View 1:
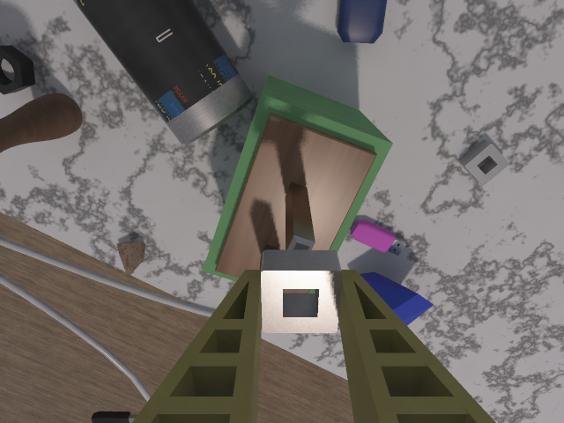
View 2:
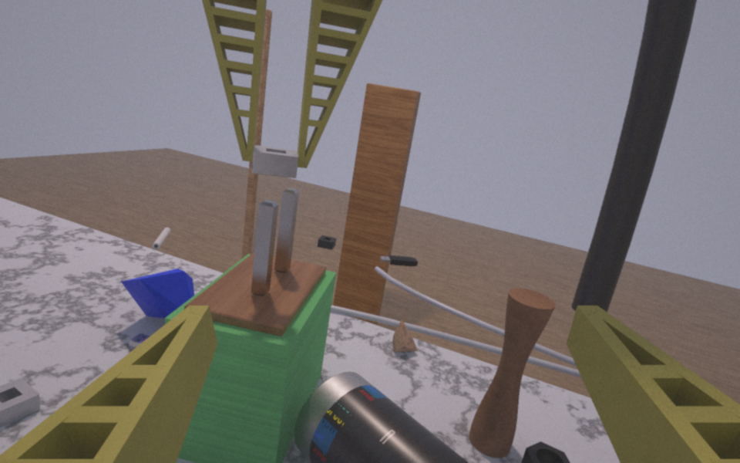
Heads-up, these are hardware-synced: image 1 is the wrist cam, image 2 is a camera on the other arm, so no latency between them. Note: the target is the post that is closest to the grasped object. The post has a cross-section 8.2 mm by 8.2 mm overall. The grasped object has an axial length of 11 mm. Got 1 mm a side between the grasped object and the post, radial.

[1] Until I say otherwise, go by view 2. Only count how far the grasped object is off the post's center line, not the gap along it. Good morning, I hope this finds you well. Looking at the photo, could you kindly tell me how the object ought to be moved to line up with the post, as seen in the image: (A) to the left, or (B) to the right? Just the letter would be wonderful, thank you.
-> A
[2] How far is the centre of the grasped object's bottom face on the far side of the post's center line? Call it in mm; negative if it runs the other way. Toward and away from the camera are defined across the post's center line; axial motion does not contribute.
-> 0.9
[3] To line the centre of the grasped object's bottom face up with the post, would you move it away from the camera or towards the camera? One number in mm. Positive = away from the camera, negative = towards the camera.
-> -0.9
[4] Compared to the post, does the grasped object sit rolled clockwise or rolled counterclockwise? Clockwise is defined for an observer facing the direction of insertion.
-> counterclockwise
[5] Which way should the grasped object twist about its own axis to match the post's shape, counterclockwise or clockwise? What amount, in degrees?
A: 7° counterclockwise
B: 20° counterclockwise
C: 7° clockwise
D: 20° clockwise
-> D
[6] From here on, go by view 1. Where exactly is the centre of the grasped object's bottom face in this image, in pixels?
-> [299, 280]
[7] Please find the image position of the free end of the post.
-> [300, 250]
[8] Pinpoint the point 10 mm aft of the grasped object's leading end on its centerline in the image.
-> [300, 300]
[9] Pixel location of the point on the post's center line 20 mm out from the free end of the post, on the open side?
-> [303, 285]
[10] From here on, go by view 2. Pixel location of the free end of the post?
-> [269, 201]
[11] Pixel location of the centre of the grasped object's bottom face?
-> [274, 171]
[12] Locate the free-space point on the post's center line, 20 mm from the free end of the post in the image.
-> [272, 164]
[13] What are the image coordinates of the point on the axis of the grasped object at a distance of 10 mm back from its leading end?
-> [276, 152]
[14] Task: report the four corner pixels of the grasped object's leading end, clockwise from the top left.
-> [253, 165], [294, 170], [296, 178], [251, 173]
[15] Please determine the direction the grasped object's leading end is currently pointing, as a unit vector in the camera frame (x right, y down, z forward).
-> [-0.16, 0.94, 0.29]
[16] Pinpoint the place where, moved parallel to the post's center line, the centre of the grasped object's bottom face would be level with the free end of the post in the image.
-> [271, 201]
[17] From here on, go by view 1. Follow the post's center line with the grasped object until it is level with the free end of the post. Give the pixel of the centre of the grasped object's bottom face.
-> [297, 252]
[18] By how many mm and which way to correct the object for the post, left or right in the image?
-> 1.1 mm right
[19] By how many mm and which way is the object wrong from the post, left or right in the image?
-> 1.1 mm left
